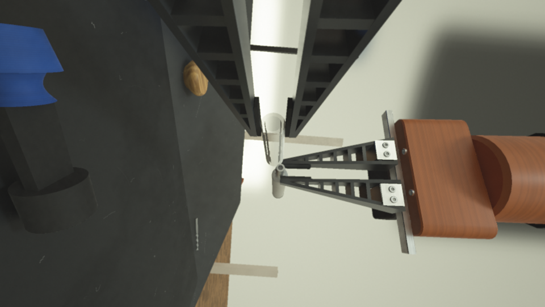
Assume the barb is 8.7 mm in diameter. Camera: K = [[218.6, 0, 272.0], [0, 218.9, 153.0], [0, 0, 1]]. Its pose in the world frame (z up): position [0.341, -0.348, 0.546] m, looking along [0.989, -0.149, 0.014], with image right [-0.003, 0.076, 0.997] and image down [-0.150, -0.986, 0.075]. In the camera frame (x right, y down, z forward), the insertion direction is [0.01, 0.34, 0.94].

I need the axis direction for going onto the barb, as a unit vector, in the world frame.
[0.88, -0.48, 0.05]
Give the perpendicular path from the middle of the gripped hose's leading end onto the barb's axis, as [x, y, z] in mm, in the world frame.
[-1.3, -1.9, 5.2]
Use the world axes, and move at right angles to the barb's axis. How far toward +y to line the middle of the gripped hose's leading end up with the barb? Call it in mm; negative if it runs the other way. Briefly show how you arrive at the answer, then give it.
Move to the right ≈ 5.1 mm, along [-0.04, 0.03, 1.00]
Move away from the viewer ≈ -2.4 mm, along [0.48, 0.88, -0.01]
y: 5.1 × 0.03 + -2.4 × 0.88 = -2.0 mm
Answer: -2.0
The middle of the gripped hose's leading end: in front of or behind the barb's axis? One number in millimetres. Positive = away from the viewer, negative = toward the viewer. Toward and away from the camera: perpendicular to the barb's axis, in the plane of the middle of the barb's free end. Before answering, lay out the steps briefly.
Leading end at [274, 158], barb at [280, 167]
Gap along the axis ≈ 16.4 mm
Pushed straight on, it lands at [274, 164]
Its miss has a component of 2.7 px away from the viewer
Scale that way ≈ 1.16 px/mm
Offset = 2.7 / 1.16 = 2.3 mm
Answer: 2.3
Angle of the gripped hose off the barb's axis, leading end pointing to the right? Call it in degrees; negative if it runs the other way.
1
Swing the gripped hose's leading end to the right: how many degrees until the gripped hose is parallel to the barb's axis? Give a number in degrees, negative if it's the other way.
-1
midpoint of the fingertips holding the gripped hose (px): [273, 131]
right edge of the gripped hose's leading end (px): [283, 158]
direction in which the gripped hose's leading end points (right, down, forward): [0.02, 0.35, 0.93]
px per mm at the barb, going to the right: 1.2
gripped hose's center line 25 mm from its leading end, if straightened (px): [274, 145]
